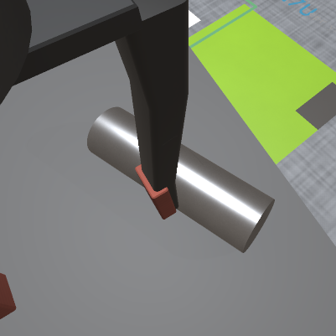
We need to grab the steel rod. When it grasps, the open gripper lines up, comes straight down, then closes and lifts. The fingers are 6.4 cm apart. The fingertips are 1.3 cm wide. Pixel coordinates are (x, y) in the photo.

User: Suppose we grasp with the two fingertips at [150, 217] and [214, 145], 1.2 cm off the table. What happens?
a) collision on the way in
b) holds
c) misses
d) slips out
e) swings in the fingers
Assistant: b
